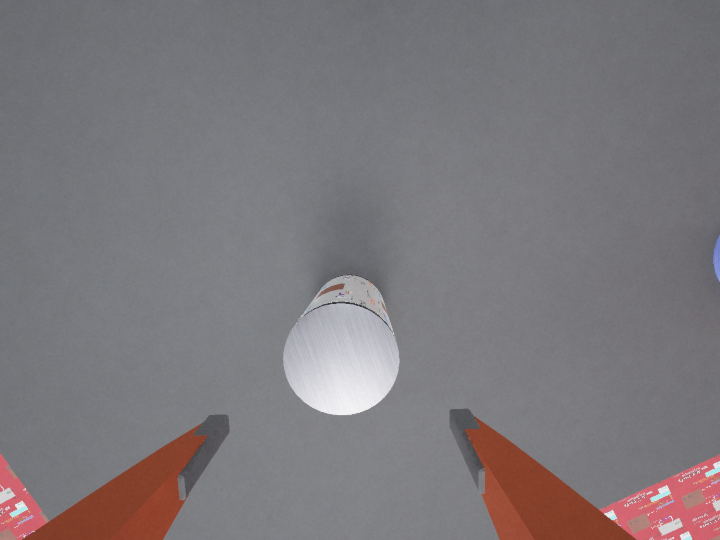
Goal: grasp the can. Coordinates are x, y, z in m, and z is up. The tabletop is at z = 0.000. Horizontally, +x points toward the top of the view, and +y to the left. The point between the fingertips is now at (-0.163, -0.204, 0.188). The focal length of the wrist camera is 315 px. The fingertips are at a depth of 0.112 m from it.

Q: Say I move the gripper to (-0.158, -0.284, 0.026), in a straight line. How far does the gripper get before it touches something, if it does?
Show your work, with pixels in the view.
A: Path of the gripper's tip: (339, 420) to (444, 304)
Height above the table: 0.188 m to 0.026 m
After 0.075 m, a finger hits the can at (335, 354).
Answer: About 0.075 m

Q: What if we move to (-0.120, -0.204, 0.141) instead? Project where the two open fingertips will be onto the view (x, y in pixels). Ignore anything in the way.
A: (266, 284) and (424, 280)

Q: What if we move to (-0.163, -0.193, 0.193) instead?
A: (192, 431) and (421, 426)

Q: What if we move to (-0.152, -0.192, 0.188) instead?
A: (194, 393) and (416, 388)

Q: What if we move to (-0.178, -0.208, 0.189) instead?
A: (242, 465) and (460, 460)

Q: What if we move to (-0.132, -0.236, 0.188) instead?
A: (317, 338) and (544, 332)

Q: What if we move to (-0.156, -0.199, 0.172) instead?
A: (233, 384) and (426, 379)

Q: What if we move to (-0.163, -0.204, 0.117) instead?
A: (280, 349) and (415, 346)
